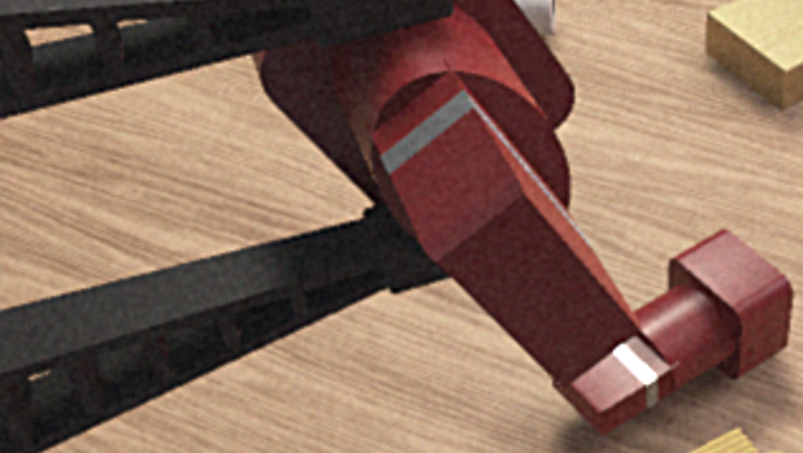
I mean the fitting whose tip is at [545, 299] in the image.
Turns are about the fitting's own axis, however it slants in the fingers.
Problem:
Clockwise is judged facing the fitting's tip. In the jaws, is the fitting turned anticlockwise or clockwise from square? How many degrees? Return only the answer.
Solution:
26.3° anticlockwise

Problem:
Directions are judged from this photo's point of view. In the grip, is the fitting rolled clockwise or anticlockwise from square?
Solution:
anticlockwise

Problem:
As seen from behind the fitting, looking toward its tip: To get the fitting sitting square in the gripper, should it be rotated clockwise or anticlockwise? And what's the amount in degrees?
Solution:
26.3° anticlockwise

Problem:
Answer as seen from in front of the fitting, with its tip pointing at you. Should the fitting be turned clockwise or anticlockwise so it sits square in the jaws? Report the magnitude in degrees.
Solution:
26.3° clockwise

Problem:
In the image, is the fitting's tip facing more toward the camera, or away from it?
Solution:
toward
